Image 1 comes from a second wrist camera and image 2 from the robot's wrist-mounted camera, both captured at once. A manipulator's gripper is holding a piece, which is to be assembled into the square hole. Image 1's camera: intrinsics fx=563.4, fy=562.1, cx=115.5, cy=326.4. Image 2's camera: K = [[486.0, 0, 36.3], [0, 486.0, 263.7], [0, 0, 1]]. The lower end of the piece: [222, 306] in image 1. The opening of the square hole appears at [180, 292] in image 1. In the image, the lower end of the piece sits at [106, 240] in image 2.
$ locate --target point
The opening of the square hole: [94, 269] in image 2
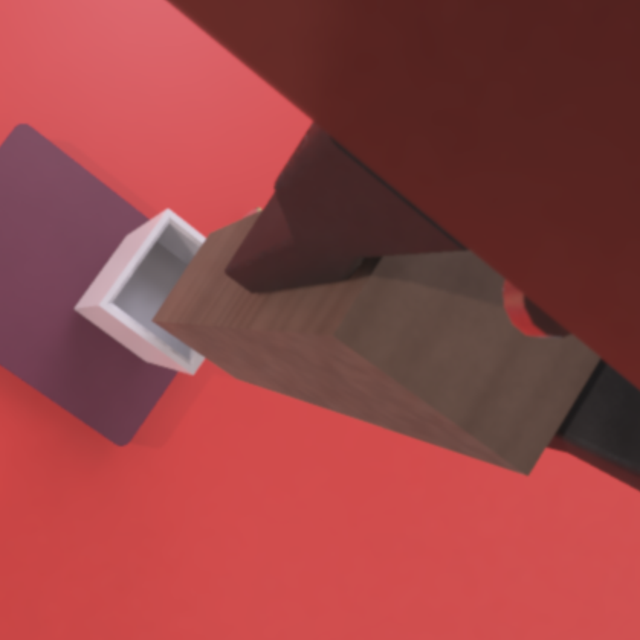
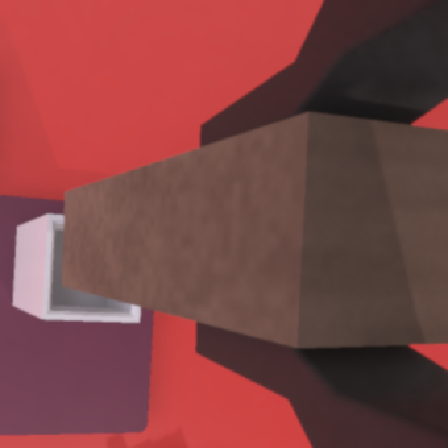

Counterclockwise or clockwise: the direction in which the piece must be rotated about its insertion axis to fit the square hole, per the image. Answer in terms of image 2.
clockwise

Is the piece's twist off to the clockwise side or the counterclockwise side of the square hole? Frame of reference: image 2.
counterclockwise

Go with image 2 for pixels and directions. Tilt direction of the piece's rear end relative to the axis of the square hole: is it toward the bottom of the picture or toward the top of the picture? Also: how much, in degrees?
down, 2°

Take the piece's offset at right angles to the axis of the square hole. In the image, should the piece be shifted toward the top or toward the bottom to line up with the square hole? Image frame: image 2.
Toward the bottom

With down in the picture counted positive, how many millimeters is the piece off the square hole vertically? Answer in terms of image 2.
-8.5 mm

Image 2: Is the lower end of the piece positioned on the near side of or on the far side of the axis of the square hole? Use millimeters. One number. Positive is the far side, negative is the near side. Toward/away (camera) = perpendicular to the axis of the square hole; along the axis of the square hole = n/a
-0.1

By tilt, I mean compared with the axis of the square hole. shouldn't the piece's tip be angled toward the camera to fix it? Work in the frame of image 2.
no

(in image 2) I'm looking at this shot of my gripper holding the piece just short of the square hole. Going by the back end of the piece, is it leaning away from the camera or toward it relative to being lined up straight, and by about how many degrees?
Away from the camera, 2°

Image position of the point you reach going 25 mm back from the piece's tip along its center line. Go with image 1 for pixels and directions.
[262, 305]

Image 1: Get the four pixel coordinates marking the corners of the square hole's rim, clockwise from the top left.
[170, 222], [245, 282], [191, 361], [112, 303]

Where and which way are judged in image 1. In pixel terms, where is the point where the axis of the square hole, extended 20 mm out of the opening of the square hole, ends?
[207, 288]

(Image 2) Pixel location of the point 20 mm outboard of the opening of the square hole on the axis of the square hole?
[119, 270]

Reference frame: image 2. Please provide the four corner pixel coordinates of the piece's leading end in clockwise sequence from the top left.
[64, 191], [150, 197], [146, 287], [61, 286]

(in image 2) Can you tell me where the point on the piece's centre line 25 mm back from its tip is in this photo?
[148, 240]

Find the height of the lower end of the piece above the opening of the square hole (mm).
11.6 mm

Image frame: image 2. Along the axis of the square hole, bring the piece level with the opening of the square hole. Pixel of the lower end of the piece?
[93, 242]

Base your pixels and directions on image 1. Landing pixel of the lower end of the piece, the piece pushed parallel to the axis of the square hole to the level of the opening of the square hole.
[206, 307]
